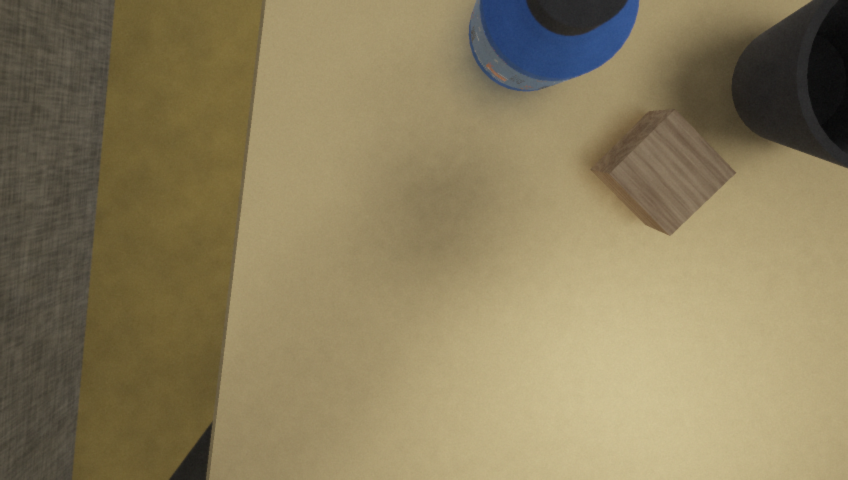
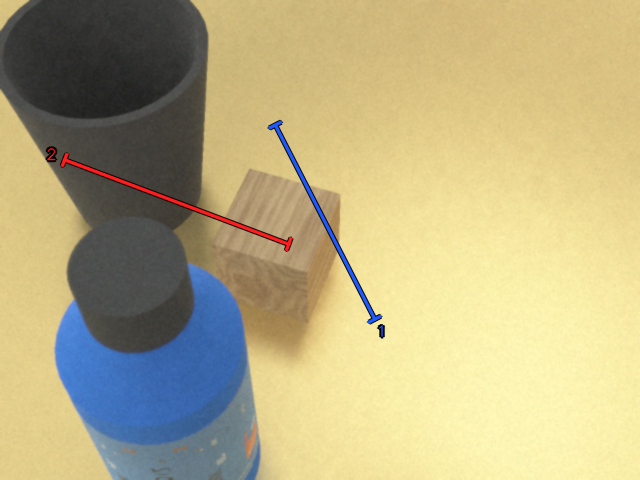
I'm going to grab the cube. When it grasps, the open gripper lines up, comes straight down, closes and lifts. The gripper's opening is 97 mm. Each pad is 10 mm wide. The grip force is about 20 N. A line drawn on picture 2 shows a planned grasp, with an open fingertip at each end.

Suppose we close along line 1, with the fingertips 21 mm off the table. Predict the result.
It slips out as the fingers close.
